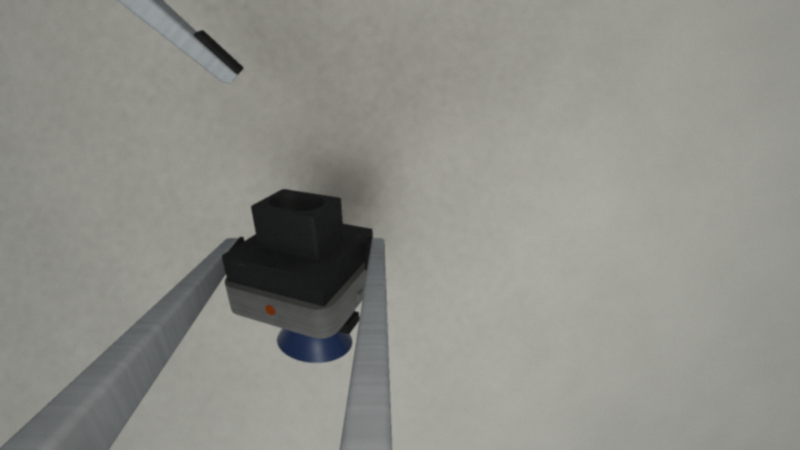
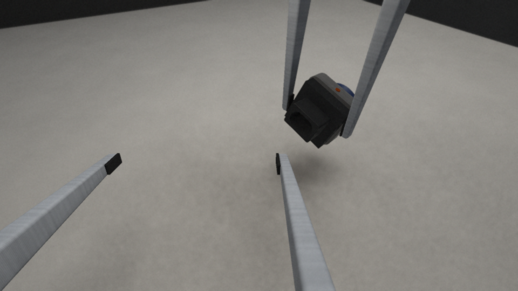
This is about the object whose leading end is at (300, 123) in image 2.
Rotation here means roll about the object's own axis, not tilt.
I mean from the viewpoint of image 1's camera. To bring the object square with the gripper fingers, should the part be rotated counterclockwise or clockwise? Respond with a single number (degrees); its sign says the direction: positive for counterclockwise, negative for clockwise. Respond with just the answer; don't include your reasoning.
21

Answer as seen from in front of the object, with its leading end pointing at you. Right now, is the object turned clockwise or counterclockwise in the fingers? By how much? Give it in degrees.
clockwise, 21°

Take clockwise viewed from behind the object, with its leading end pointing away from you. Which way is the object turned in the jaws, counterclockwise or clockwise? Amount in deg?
counterclockwise, 21°

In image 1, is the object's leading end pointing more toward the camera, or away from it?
toward

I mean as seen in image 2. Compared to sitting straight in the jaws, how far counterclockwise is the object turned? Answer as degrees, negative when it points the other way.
-21
